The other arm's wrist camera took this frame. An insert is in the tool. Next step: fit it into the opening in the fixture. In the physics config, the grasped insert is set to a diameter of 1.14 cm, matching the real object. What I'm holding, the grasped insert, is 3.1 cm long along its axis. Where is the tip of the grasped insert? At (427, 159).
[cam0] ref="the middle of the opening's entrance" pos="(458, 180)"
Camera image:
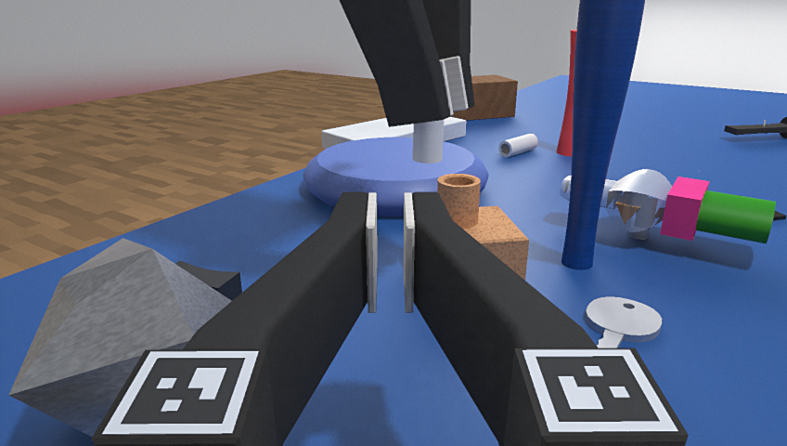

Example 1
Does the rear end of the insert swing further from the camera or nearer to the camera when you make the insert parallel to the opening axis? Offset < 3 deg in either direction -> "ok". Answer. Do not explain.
ok
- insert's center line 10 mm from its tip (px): (428, 133)
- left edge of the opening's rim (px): (443, 179)
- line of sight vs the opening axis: 71.9 deg
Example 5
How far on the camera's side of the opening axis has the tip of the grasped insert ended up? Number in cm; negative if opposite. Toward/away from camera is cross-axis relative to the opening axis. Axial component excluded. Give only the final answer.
0.1
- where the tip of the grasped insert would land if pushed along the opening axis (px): (426, 180)
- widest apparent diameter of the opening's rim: 30 px
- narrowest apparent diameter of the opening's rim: 9 px
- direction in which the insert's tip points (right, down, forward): [-0.02, 0.92, 0.39]
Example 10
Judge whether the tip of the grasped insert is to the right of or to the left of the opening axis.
left
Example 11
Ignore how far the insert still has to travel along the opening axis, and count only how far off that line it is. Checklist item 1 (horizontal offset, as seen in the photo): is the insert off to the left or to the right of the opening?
Left
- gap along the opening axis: 0.9 cm
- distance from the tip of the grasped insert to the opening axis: 1.3 cm
